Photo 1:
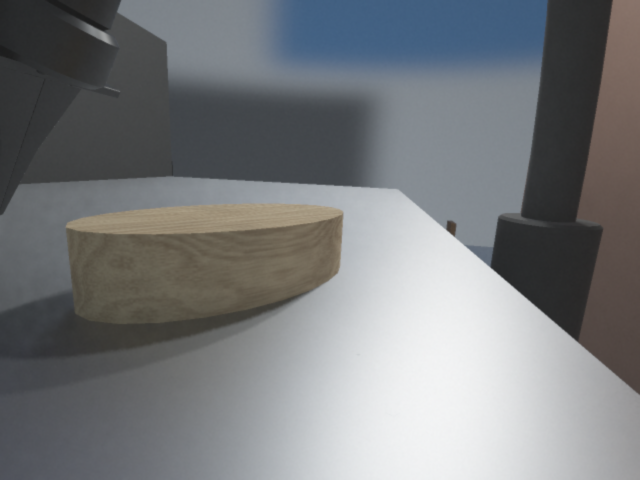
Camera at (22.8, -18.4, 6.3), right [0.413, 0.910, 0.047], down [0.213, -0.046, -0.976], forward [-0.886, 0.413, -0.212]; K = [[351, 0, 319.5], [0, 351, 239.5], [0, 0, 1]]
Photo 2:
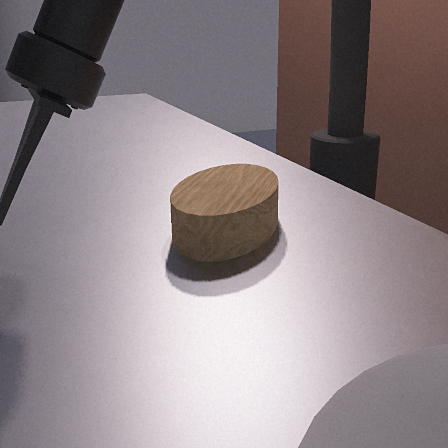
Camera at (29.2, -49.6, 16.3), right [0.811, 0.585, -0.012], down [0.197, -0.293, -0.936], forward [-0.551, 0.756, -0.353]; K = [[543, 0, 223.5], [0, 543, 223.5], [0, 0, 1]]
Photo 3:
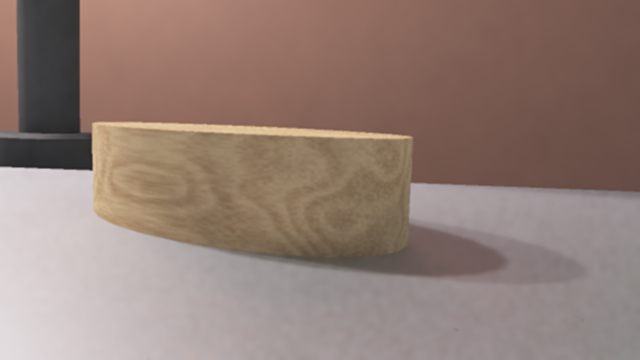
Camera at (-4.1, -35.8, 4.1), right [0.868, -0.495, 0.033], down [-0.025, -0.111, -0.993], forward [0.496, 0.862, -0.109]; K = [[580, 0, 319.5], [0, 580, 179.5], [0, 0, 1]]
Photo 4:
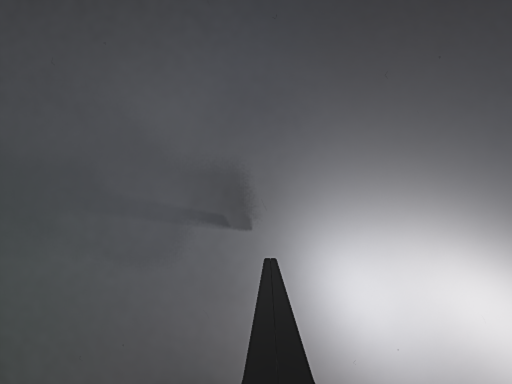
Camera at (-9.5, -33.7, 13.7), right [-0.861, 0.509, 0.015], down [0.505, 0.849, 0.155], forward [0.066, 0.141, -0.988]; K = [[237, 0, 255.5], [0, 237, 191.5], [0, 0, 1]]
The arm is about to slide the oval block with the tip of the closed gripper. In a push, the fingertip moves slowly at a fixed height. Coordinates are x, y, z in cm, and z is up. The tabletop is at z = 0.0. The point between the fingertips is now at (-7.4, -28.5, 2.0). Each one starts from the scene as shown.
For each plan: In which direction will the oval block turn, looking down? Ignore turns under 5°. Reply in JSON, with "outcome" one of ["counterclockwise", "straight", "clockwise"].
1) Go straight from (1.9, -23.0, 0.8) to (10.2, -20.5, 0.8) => {"outcome": "counterclockwise"}
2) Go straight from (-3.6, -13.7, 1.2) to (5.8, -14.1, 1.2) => {"outcome": "clockwise"}
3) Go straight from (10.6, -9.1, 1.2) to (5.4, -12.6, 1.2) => {"outcome": "counterclockwise"}
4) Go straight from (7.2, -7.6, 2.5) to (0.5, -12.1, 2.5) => {"outcome": "counterclockwise"}
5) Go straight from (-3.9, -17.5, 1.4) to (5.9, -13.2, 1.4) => {"outcome": "clockwise"}
